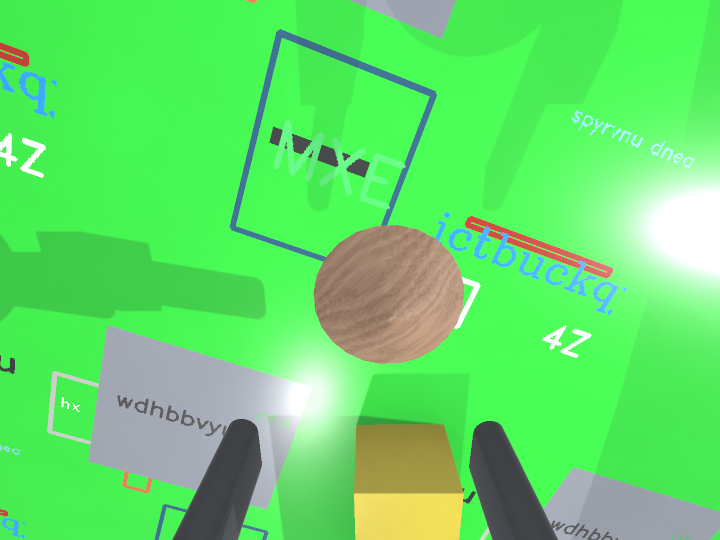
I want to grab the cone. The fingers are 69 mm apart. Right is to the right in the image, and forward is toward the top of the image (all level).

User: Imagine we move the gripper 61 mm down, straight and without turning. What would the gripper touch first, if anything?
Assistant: Nothing

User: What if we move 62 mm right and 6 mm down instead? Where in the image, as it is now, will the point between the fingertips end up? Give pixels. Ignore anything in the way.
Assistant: (543, 433)

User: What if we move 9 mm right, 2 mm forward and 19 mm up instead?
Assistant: (396, 493)

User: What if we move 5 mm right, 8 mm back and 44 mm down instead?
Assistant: (376, 382)
